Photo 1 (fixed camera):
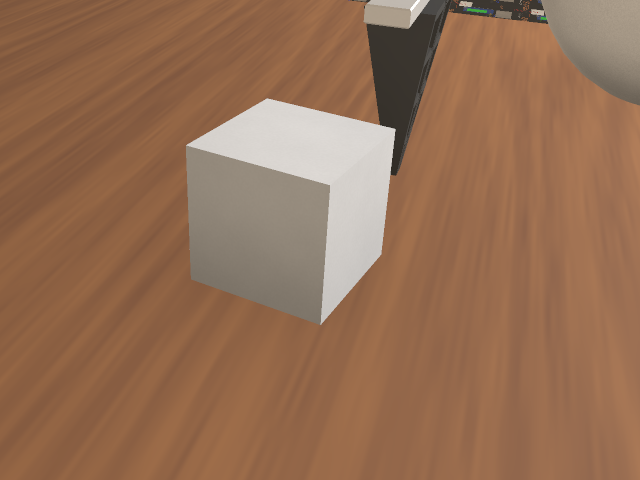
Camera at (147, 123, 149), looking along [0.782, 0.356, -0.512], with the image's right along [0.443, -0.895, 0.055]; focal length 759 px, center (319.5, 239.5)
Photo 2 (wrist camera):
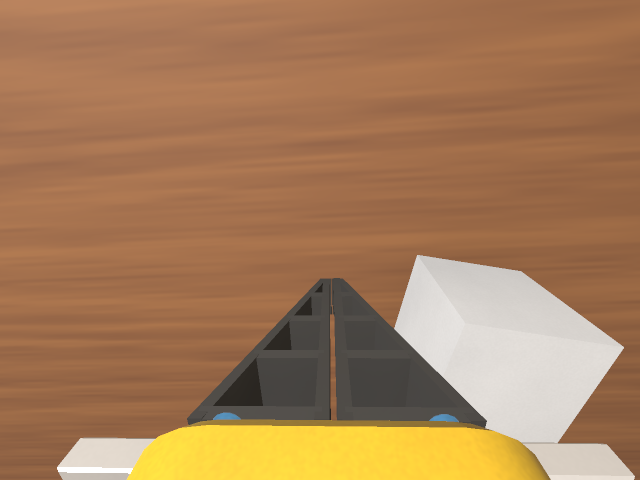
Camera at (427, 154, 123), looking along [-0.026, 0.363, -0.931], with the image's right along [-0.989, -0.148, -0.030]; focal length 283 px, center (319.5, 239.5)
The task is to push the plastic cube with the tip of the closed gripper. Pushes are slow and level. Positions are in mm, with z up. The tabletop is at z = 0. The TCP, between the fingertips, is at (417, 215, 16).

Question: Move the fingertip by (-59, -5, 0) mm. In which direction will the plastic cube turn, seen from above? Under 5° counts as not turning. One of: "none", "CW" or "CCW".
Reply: CW

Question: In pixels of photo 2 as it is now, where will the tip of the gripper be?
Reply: (468, 292)

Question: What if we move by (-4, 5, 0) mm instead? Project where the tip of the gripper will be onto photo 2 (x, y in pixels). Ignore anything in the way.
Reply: (338, 293)

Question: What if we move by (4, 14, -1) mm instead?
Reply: (316, 306)
